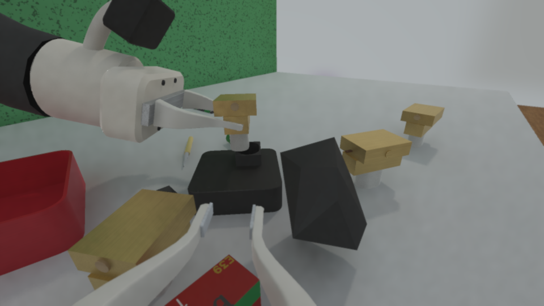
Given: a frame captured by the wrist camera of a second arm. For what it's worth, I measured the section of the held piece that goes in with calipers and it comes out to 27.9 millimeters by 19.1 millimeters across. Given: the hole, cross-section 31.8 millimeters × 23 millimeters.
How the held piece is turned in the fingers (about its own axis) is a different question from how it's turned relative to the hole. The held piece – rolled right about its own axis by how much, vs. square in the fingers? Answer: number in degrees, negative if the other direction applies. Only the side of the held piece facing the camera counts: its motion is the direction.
0
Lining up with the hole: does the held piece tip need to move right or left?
Right
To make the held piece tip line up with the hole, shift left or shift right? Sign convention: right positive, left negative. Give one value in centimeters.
+0.87
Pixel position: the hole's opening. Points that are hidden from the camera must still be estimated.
[248, 148]
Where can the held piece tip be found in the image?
[240, 147]
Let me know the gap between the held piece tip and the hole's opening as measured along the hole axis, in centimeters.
0.15
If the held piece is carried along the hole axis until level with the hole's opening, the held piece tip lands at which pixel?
[240, 148]
